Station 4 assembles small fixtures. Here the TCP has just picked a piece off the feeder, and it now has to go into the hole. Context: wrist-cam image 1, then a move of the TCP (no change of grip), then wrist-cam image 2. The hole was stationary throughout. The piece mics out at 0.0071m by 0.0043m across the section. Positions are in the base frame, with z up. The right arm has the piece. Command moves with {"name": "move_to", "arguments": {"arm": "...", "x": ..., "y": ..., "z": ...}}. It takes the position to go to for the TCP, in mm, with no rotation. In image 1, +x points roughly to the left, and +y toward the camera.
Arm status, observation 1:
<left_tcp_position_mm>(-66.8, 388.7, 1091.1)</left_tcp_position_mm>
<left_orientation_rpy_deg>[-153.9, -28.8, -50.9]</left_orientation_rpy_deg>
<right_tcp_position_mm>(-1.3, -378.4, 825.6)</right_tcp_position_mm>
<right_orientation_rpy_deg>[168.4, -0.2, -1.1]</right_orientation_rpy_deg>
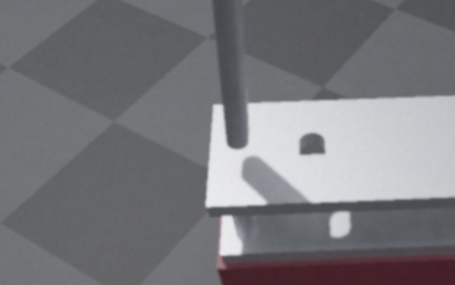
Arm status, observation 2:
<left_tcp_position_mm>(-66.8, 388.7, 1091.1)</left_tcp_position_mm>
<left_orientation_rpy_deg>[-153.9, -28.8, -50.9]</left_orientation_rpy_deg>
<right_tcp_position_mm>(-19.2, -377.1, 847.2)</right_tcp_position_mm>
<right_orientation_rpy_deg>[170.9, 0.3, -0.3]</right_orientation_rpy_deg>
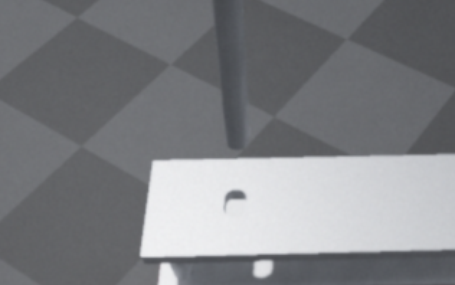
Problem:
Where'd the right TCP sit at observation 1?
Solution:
(-1.3, -378.4, 825.6)
